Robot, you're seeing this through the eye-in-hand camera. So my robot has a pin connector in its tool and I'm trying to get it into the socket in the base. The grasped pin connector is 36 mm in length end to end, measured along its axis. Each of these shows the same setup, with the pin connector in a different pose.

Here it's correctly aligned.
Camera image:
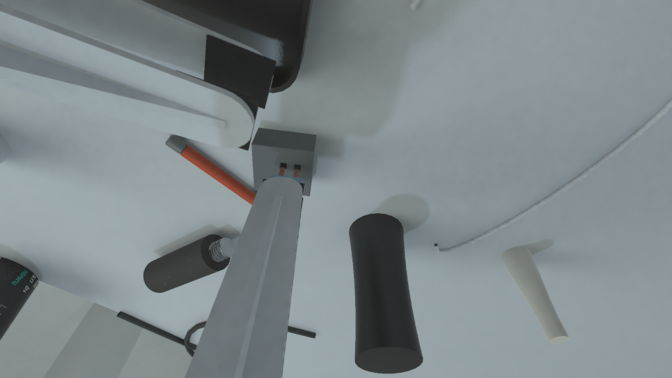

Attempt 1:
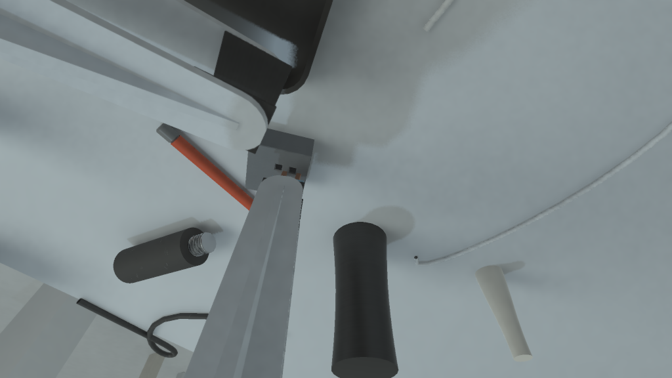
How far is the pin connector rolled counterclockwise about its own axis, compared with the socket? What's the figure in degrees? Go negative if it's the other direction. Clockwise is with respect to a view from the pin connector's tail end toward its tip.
7
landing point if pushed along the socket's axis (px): (291, 173)

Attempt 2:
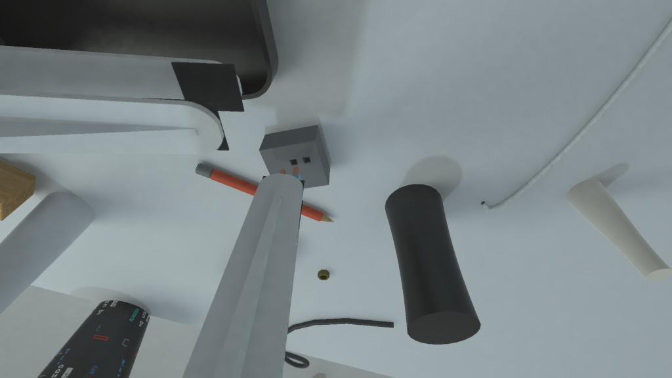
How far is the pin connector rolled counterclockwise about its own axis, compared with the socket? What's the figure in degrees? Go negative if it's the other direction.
2
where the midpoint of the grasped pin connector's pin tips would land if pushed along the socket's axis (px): (292, 158)
